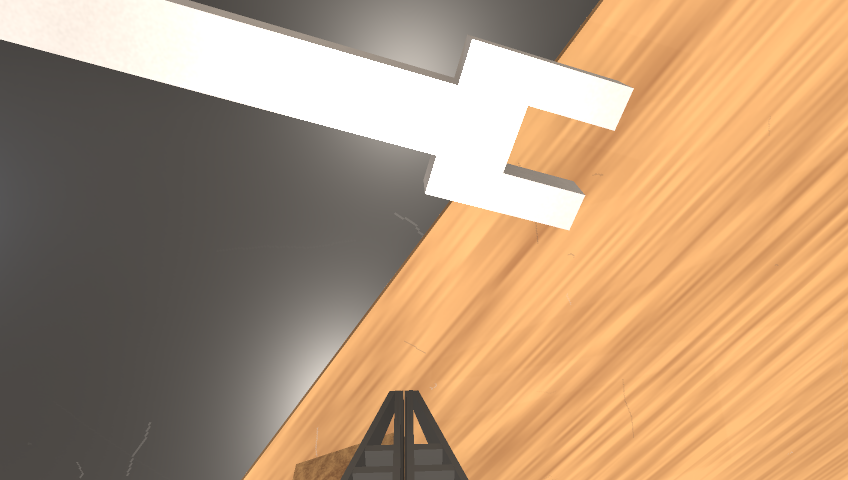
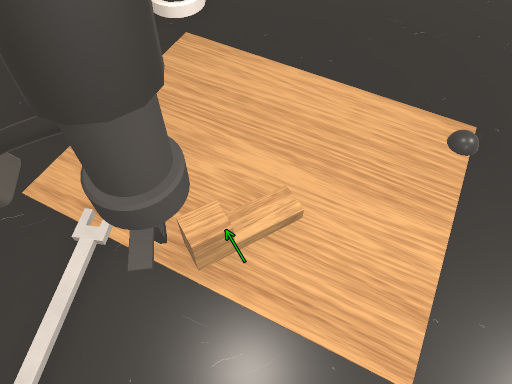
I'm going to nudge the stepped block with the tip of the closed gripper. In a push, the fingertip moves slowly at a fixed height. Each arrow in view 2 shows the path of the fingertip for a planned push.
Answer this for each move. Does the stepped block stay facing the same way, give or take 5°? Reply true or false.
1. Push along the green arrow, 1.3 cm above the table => false
